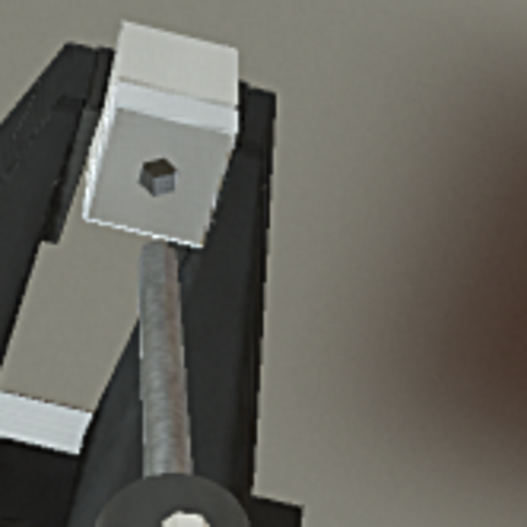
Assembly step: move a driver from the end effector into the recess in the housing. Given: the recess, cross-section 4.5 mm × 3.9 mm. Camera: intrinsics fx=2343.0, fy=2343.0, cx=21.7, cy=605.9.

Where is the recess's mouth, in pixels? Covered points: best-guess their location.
(158, 177)
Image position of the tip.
(156, 256)
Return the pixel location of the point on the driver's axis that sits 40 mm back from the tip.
(168, 466)
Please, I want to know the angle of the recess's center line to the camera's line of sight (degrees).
24.7°
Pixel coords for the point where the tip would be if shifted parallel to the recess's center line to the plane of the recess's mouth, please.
(161, 167)
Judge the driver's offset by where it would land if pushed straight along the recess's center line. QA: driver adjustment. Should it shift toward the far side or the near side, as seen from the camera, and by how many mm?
Far side, 1.2 mm
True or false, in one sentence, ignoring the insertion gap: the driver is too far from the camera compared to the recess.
False, it is not too far from the camera.
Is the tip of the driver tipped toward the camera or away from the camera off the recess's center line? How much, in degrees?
away, 1.3°
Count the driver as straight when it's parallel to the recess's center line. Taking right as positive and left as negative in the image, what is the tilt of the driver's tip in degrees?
-2.7°
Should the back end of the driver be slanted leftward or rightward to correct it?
It should be slanted leftward.
